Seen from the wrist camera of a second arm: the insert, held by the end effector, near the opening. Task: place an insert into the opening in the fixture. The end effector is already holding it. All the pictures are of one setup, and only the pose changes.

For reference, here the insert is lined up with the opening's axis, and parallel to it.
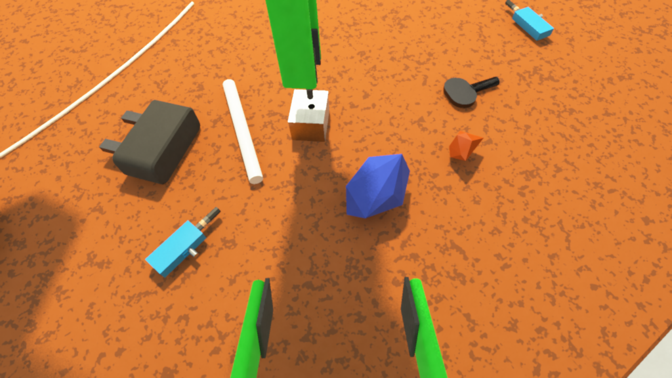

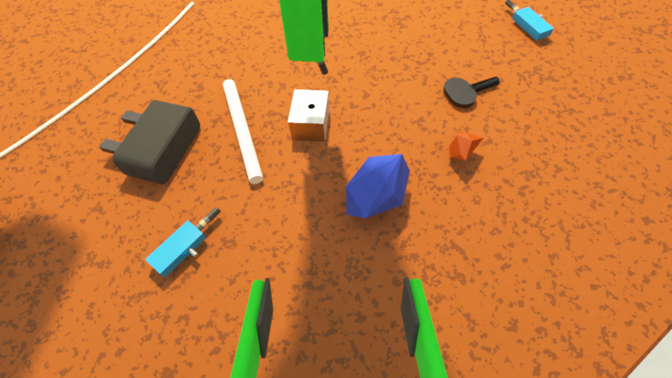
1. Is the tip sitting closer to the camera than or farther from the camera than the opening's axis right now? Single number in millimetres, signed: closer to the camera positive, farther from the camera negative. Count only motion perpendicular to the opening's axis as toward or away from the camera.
-1
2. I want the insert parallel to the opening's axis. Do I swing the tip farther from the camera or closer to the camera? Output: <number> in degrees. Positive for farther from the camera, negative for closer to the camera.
4
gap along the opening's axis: 24 mm

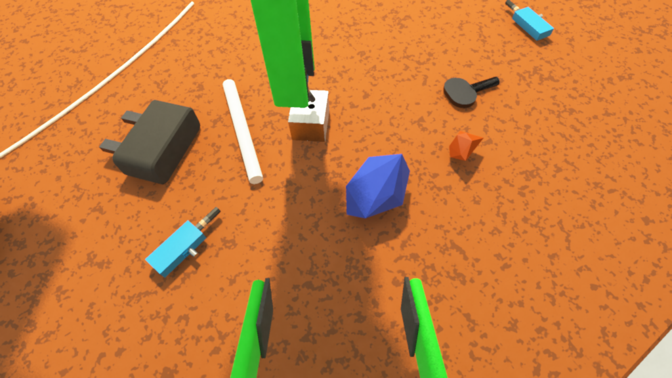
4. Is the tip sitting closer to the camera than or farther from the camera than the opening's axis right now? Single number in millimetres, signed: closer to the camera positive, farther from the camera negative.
1
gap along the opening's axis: 6 mm

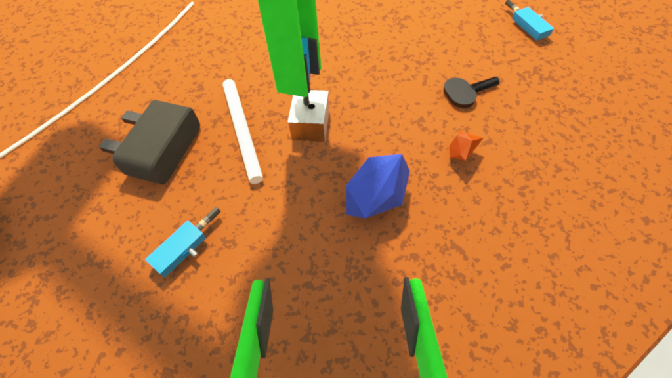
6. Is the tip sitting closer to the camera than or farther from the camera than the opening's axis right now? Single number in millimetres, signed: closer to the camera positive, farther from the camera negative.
-2
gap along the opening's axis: 0 mm

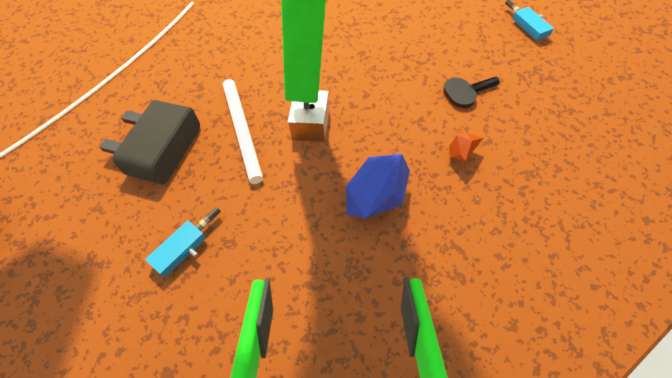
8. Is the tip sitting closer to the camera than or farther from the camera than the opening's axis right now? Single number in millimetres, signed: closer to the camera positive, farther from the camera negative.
0
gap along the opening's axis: 0 mm

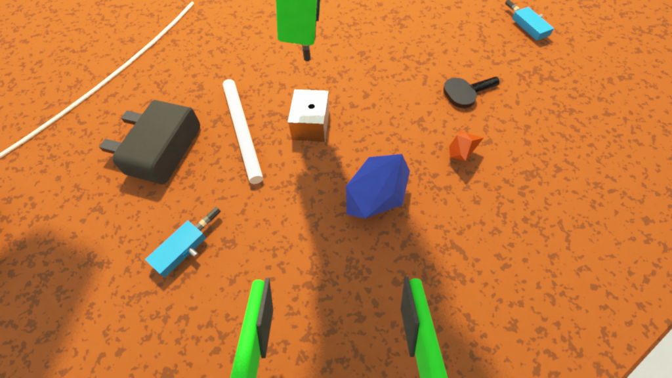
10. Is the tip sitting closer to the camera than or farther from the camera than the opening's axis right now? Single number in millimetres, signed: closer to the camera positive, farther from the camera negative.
-6
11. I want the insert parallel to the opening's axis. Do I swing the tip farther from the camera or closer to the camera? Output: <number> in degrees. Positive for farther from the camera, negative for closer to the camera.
3
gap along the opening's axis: 29 mm

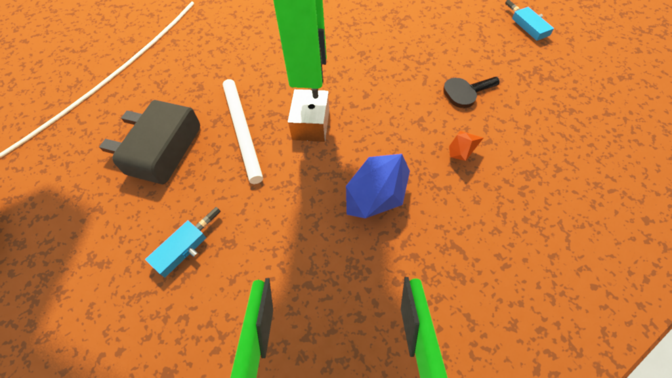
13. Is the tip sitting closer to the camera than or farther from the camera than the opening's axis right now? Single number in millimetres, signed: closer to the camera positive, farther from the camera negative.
-2
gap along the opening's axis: 6 mm

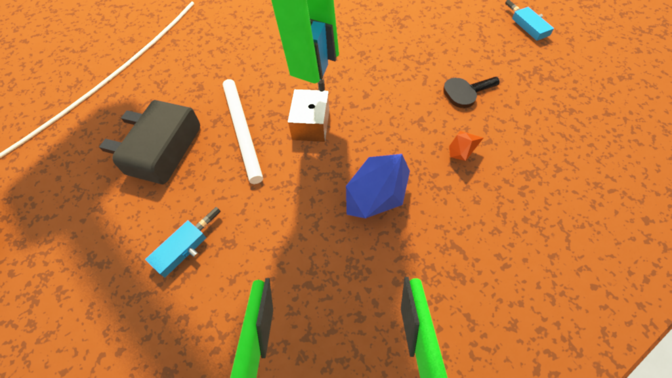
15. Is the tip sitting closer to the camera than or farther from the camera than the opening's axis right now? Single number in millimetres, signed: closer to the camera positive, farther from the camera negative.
-4
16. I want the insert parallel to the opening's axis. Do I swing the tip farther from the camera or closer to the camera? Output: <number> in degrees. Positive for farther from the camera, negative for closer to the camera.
-4
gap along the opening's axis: 8 mm
